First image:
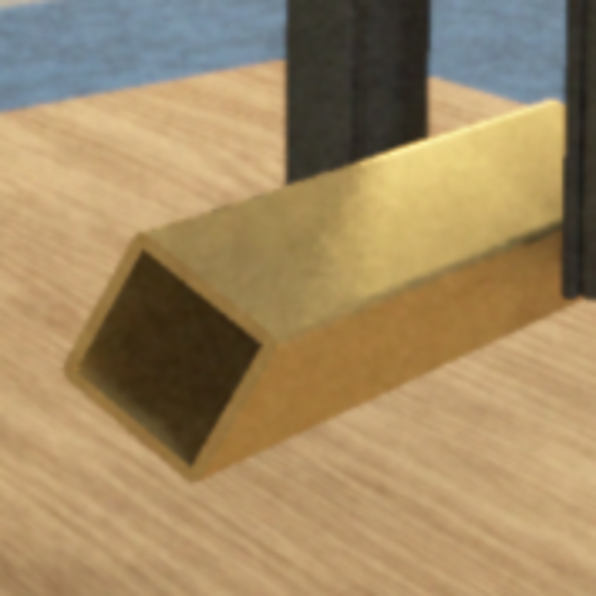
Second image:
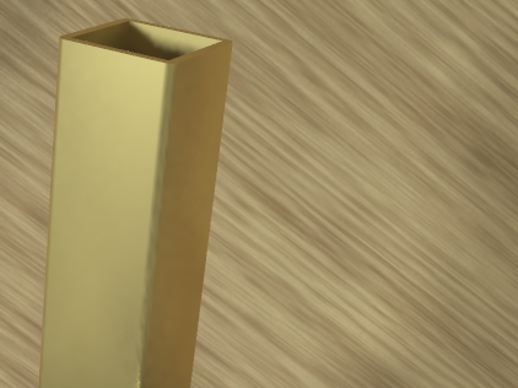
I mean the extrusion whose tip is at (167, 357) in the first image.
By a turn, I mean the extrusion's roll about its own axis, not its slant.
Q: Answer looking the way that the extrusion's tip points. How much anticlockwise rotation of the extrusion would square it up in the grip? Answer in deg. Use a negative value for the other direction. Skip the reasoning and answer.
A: -30.4
